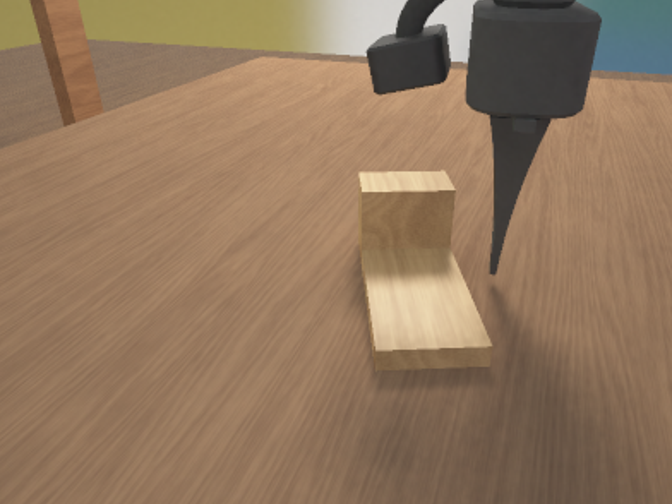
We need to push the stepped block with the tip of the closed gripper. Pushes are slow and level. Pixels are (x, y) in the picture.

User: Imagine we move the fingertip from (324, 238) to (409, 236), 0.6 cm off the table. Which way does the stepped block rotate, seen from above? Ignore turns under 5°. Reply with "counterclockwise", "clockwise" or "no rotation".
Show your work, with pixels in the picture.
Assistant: In the picture, it goes mostly right.
The center of mass is at (409, 250). Projected to the push's height, it's at (408, 267).
The push's line passes above the center of mass.
Pushing right, above the center of mass, turns it clockwise.
Answer: clockwise
